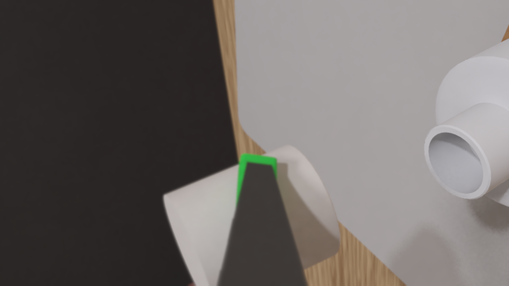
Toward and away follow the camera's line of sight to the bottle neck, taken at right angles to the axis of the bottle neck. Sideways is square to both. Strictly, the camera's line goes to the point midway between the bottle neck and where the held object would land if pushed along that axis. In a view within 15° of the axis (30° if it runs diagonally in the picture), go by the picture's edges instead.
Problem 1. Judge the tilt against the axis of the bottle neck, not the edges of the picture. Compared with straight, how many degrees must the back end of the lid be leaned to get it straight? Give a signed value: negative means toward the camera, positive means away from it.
-8°
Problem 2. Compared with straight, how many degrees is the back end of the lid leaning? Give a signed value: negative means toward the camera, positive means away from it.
+8°
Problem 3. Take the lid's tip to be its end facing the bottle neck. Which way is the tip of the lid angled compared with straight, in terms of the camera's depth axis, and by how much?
Toward the camera, 8°
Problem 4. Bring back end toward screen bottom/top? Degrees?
Toward screen bottom, 5°
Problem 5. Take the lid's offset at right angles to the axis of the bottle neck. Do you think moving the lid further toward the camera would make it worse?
Yes
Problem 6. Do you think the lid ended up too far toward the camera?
Yes
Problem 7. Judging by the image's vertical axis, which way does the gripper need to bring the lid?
Down
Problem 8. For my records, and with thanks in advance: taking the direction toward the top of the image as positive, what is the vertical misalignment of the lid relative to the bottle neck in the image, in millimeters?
+11 mm
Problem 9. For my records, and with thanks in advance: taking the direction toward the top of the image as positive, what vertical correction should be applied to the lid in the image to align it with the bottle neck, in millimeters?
-11 mm
